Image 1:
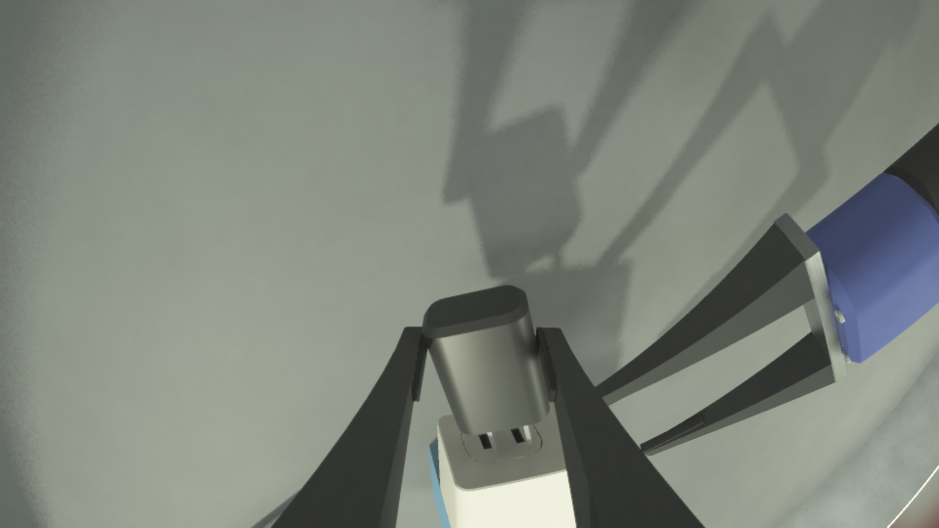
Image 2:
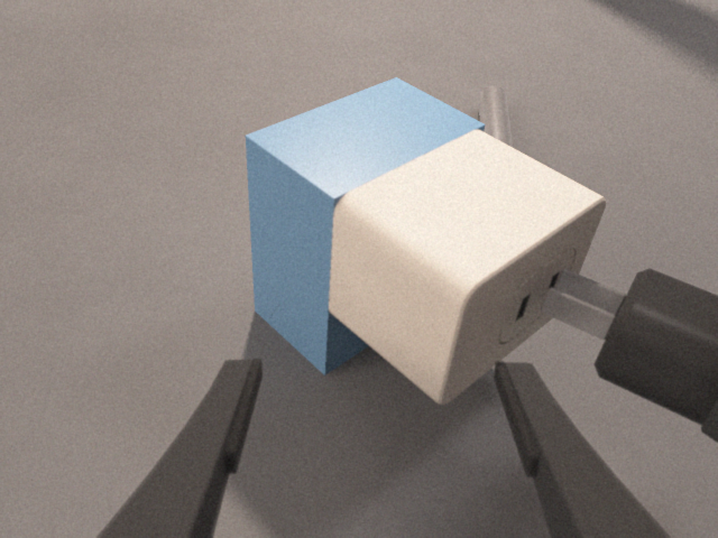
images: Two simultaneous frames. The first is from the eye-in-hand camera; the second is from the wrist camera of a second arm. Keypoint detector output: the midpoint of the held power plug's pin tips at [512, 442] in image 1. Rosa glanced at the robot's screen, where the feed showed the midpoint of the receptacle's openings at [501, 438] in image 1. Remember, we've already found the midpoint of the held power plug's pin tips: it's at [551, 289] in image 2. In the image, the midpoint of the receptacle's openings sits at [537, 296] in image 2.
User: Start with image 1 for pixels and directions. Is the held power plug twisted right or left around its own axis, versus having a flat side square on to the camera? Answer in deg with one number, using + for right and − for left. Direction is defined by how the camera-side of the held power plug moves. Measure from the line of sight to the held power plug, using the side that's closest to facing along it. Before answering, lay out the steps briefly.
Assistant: Across its leading end, its midline runs from [493, 445] to [531, 438]
Square to the camera, that would run from [493, 447] to [531, 436]
So it's rolled about 8° left
So: -8

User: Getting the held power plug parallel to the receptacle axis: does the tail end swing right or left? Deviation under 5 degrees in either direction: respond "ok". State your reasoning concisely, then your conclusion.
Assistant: Leading end at [512, 442]
50 mm back along its center line: [480, 333]
If it were straight, that would be at [521, 324]
The difference has a component of 39.8 px left
At about 3.3 px/mm, that's 39.8 / 3.3 = 12.1 mm
Its tail end leans asin(12.1 / 50) = 14° that way, so its leading end points right
So: right

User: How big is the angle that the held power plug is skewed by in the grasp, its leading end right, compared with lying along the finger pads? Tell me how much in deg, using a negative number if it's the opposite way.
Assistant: +14

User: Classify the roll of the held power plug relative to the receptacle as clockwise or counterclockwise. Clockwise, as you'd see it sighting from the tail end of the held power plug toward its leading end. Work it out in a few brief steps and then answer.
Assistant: Across its leading end, its midline runs from [493, 445] to [531, 438]
Matched to the receptacle, that would run from [494, 448] to [530, 435]
So it's rolled about 14° clockwise
So: clockwise

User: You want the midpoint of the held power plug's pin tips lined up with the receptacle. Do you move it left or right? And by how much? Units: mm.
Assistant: 4.1 mm left

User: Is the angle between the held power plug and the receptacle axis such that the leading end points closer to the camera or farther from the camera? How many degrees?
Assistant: 5 degrees farther

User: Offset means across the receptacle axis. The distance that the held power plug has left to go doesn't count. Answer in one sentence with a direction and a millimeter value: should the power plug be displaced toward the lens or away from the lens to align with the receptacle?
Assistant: It should be displaced 5.3 mm away from the lens.

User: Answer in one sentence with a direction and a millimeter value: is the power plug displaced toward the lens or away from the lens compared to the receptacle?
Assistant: It is displaced 5.3 mm toward the lens.

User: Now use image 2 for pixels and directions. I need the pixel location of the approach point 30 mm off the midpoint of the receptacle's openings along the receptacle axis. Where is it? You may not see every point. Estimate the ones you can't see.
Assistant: [644, 367]

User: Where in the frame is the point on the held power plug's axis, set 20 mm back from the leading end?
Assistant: [633, 324]

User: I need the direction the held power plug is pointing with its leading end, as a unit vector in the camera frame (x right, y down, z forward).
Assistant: [-0.85, -0.40, 0.35]

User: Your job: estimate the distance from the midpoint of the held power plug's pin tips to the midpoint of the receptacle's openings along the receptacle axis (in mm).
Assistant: 3.5

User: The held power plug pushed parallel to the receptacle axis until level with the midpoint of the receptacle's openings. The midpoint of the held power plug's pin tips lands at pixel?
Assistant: [539, 281]

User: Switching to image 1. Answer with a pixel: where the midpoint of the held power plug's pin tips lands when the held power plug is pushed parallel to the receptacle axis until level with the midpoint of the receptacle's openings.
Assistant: [511, 448]
